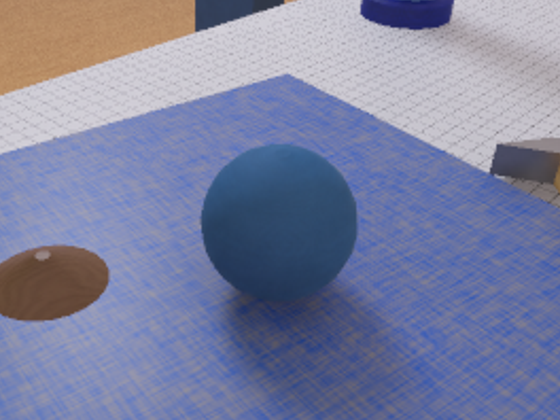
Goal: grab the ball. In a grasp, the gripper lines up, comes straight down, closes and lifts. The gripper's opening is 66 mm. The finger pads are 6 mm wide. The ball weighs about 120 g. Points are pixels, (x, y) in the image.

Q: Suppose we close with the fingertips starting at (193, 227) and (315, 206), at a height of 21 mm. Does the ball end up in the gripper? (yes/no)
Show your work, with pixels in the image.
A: Way in: clear.
The fingers overlap it by 39 mm from their tips.
They meet a corner or a slope.
That's too steep for friction to hold.
Answer: no
